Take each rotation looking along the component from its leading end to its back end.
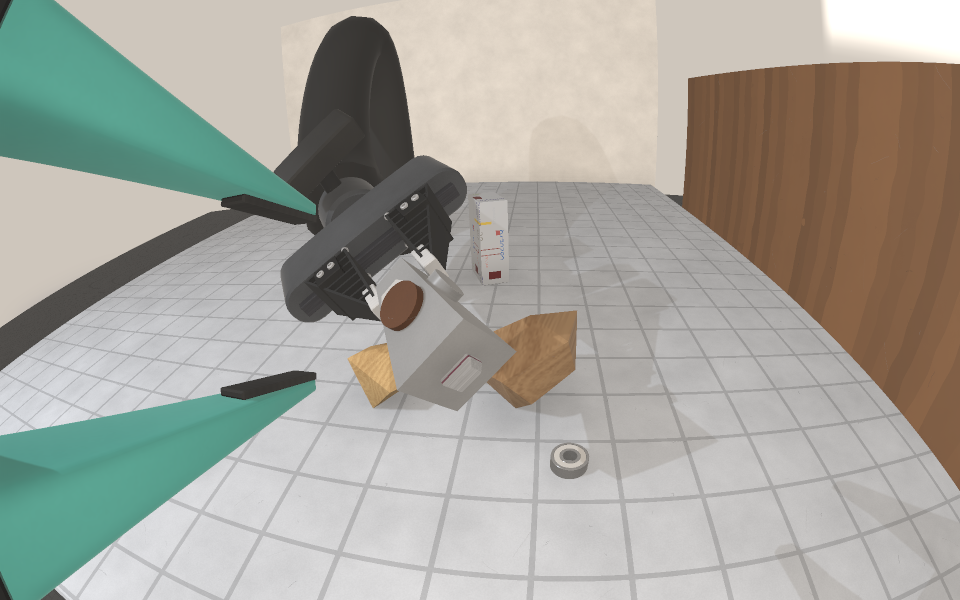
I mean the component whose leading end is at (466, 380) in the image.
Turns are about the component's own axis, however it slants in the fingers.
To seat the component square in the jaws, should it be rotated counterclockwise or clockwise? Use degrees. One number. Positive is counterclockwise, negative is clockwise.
-14

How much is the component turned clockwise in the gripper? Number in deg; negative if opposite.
-14
